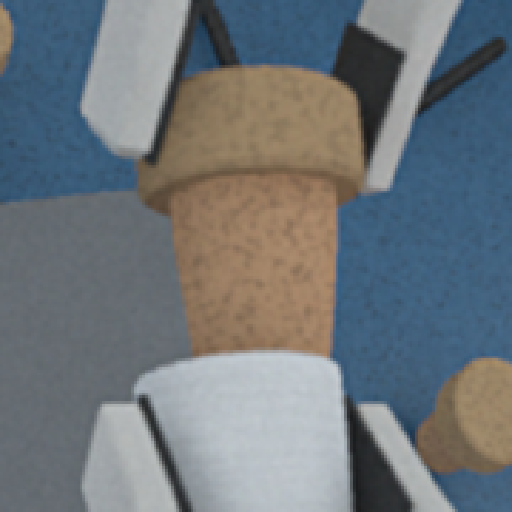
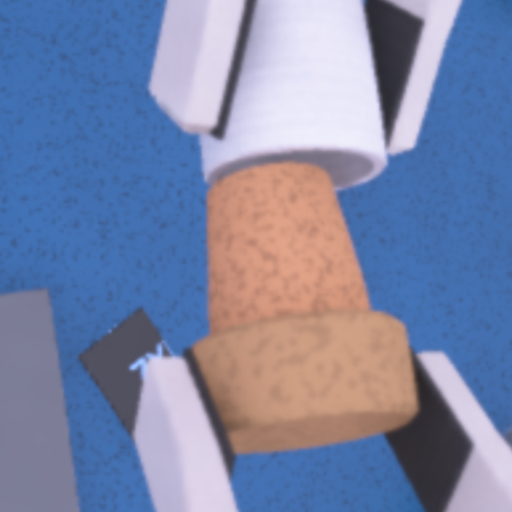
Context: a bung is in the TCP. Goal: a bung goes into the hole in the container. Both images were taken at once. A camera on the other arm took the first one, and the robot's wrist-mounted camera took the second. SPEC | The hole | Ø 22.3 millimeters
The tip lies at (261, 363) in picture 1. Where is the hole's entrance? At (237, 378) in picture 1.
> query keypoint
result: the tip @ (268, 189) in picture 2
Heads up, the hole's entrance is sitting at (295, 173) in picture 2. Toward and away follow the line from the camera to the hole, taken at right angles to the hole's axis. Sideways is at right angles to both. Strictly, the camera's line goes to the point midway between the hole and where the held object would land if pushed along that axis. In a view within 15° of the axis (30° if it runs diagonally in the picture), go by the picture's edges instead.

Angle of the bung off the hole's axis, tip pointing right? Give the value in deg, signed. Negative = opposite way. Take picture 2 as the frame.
-5
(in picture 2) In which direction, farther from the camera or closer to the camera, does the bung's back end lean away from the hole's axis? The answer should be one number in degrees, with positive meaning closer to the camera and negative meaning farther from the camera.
7
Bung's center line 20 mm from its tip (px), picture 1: (253, 207)
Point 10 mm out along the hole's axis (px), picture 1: (230, 300)
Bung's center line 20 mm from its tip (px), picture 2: (291, 330)
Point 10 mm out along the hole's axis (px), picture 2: (303, 244)
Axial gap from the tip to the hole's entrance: 0.2 cm
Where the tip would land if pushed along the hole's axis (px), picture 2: (266, 173)
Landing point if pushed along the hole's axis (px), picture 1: (263, 380)
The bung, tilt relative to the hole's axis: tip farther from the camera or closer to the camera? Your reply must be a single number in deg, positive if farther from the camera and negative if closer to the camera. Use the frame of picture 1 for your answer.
7
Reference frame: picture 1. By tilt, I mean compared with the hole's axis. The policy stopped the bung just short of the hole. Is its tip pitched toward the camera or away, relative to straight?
Its tip is pitched away from the camera.
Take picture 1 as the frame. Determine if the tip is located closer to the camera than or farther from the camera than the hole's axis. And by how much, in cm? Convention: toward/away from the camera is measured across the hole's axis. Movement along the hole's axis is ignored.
0.3 cm farther
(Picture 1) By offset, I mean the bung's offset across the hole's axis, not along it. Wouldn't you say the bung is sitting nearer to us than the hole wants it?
No
